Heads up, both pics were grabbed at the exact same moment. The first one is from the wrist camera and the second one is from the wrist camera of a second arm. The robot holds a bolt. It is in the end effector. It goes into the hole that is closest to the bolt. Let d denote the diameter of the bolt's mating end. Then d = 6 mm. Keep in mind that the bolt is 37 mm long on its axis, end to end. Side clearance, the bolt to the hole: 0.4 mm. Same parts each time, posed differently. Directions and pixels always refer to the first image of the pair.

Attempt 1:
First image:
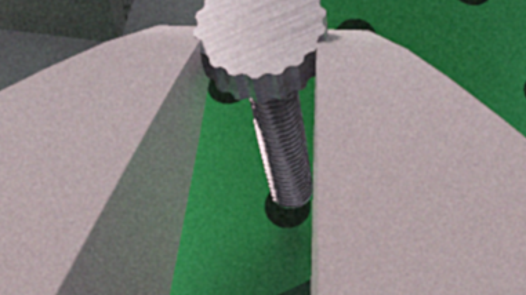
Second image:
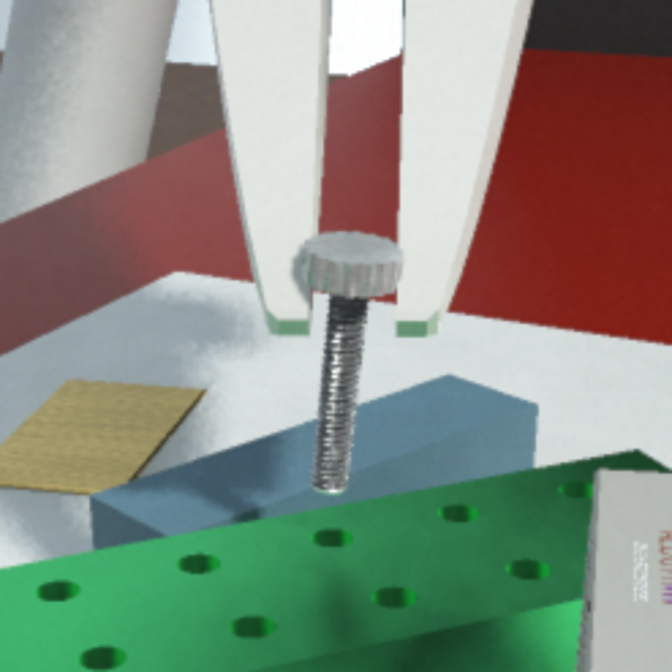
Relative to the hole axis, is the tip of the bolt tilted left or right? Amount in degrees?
right, 5°
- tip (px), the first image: (292, 189)
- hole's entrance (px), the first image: (287, 206)
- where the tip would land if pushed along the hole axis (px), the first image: (292, 214)

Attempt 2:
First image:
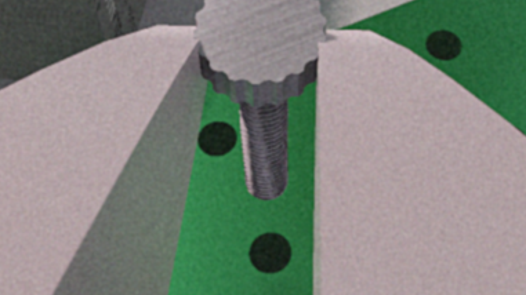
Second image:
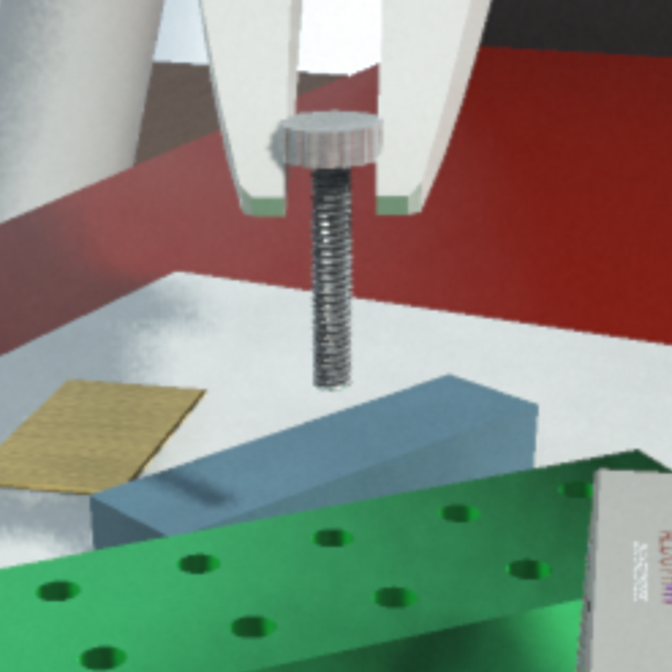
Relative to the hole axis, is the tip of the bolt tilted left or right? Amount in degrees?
0°
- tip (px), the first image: (266, 181)
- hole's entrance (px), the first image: (270, 252)
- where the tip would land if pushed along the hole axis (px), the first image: (271, 253)

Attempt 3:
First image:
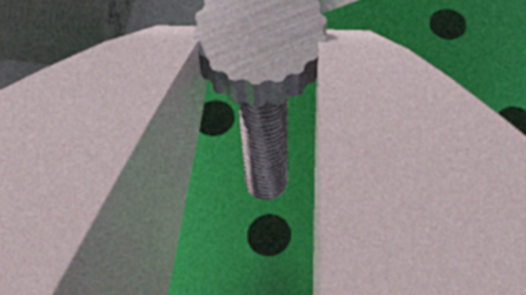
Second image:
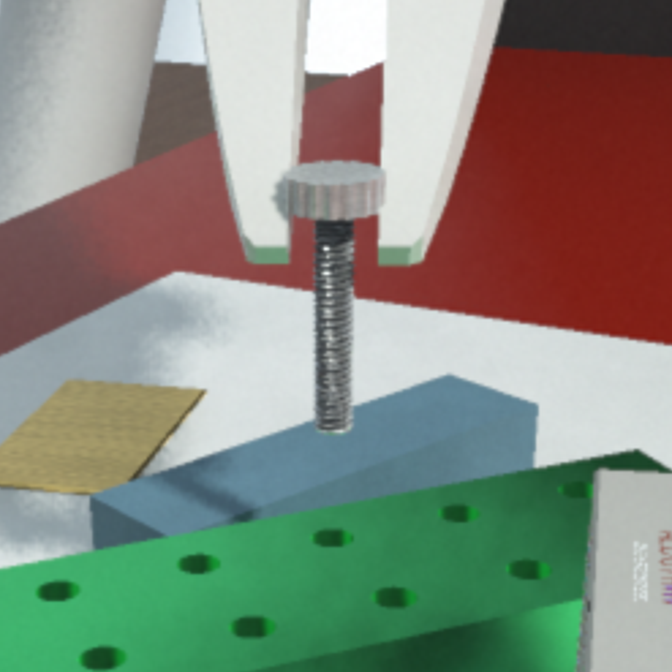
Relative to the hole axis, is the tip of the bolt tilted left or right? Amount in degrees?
0°
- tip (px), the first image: (266, 181)
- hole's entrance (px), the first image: (269, 234)
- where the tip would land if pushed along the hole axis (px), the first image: (269, 234)

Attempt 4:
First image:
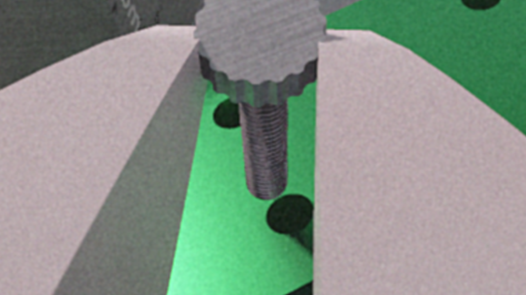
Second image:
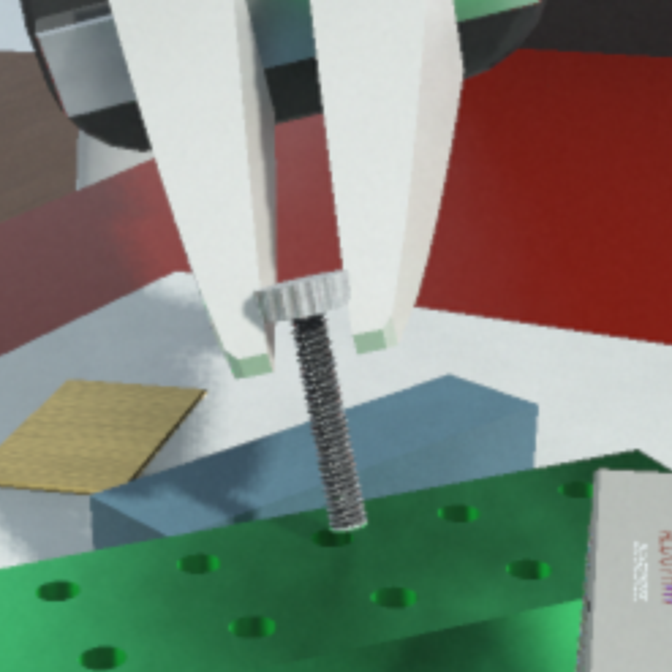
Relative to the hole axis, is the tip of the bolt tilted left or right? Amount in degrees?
left, 7°
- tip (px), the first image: (266, 181)
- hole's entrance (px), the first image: (289, 213)
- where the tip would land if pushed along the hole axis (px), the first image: (272, 196)
